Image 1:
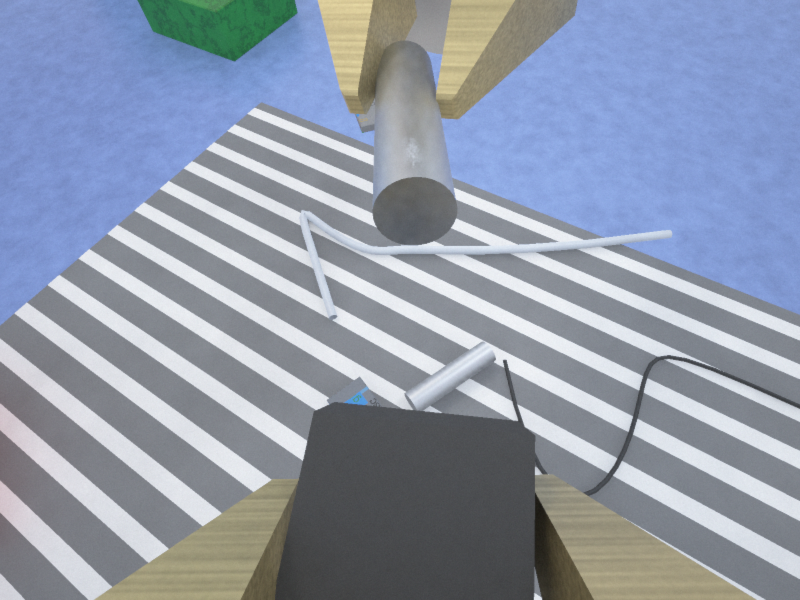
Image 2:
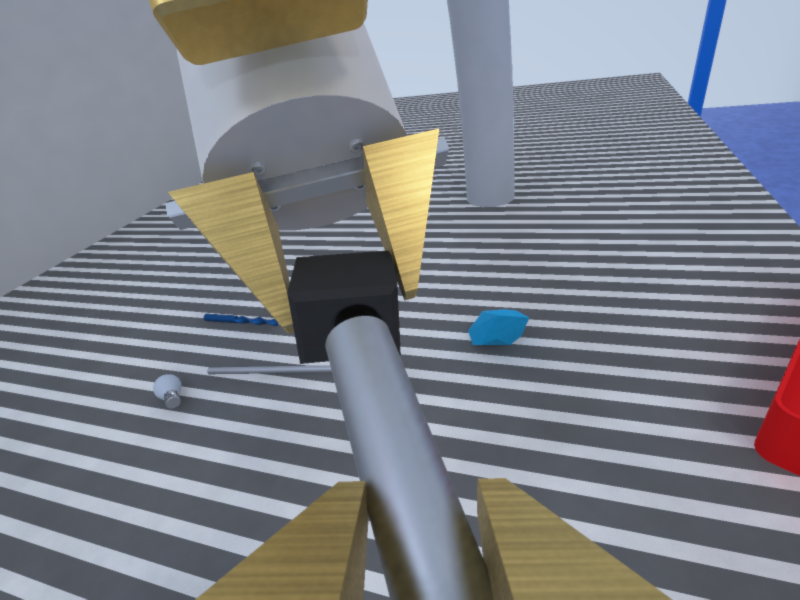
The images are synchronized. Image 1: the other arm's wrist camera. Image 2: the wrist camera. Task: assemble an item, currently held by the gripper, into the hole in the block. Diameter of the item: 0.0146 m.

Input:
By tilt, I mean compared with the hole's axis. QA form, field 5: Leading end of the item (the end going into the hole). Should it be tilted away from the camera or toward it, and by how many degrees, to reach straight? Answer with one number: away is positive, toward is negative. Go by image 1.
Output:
16°
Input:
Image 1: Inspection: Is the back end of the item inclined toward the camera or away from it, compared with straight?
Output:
The back end is inclined 16° away from the camera.
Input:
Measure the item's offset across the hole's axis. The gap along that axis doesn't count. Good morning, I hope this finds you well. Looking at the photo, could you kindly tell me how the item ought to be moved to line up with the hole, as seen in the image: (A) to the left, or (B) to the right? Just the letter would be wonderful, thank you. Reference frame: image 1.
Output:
B
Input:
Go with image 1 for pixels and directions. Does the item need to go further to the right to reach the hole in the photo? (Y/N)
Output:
Y
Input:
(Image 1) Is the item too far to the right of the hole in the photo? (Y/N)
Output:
N
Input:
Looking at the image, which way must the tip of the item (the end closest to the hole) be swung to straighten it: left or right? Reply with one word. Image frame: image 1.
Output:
left
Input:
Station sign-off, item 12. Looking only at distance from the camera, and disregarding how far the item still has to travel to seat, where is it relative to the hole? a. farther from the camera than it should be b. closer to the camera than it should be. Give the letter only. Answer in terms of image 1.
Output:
b
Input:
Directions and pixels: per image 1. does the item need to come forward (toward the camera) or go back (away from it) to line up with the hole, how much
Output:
back, 16.0 mm
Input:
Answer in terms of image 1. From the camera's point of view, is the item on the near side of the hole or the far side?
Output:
The near side.
